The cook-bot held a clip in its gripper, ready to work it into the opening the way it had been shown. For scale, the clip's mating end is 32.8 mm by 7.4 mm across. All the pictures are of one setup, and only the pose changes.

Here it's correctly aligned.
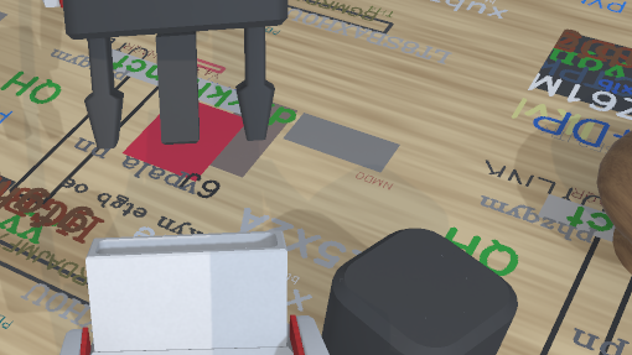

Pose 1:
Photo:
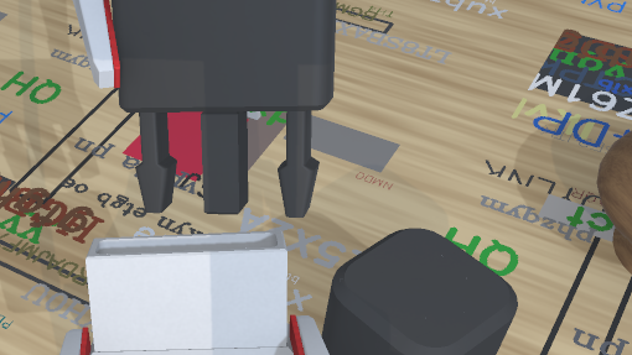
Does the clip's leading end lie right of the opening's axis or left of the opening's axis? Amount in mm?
Right, 7.8 mm
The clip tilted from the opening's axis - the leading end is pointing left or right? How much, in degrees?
0.0 deg

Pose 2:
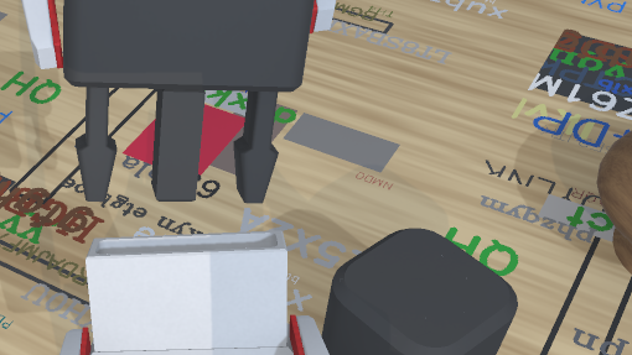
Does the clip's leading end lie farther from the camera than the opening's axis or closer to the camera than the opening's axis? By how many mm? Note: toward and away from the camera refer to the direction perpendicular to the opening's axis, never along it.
Closer, 13.2 mm
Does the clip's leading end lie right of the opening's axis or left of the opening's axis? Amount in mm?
Left, 1.9 mm
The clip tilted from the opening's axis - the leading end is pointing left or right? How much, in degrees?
Left, 7.0 deg

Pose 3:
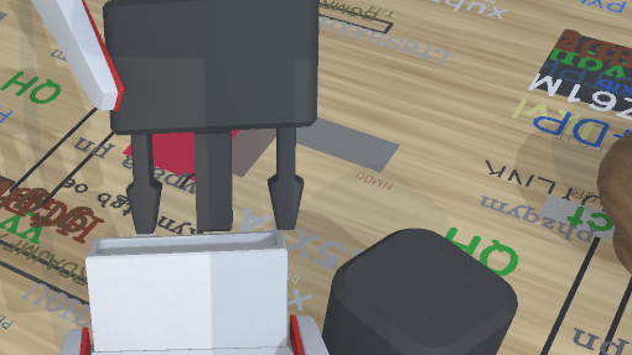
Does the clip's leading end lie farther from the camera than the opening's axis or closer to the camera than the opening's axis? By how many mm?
Farther, 3.2 mm
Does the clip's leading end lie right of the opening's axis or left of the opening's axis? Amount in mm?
Right, 5.6 mm
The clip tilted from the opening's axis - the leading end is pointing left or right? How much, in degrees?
Left, 0.4 deg

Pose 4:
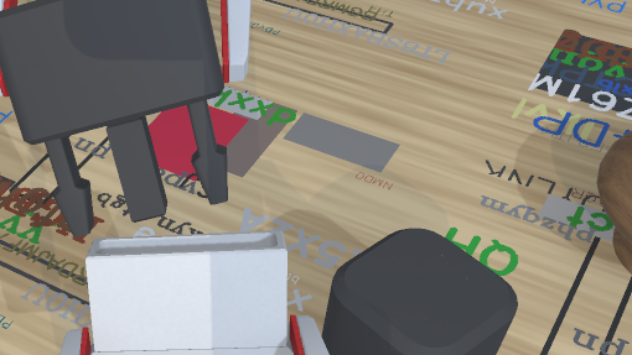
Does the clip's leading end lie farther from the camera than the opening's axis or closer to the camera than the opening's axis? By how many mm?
Farther, 2.0 mm
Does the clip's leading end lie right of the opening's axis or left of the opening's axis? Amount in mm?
Left, 6.3 mm
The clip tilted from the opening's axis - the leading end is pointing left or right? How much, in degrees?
Right, 11.0 deg

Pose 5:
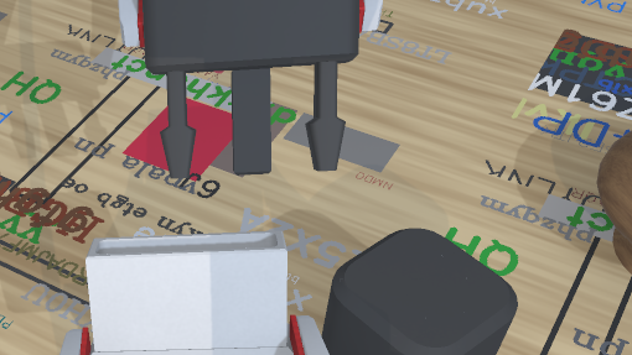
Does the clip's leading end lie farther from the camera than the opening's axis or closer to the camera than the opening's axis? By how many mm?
Farther, 2.3 mm
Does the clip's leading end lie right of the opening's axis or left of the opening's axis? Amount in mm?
Right, 12.5 mm
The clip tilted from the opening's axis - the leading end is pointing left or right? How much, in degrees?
0.0 deg

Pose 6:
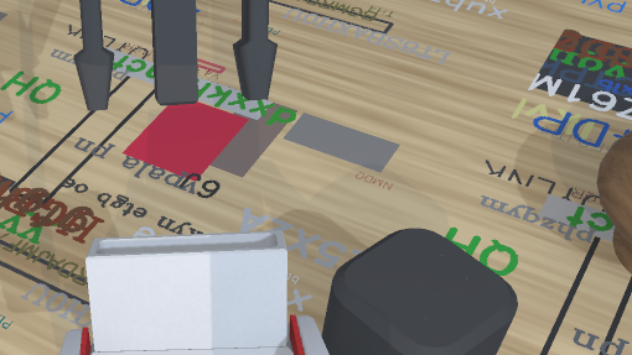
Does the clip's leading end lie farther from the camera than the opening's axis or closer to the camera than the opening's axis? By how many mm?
Closer, 7.5 mm
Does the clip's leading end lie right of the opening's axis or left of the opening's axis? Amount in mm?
Left, 0.5 mm
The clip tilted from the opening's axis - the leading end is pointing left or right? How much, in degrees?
Left, 0.8 deg

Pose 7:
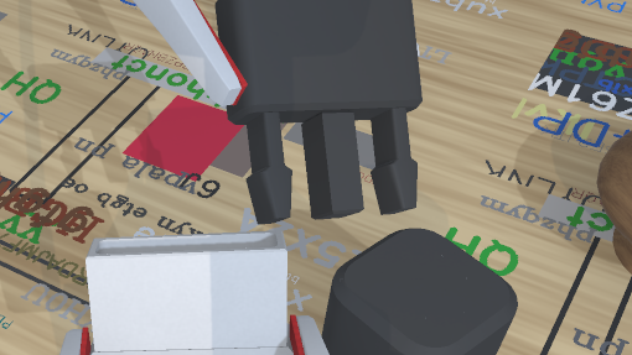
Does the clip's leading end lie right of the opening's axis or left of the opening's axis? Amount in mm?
Right, 27.9 mm
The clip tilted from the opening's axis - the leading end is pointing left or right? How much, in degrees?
Right, 6.0 deg
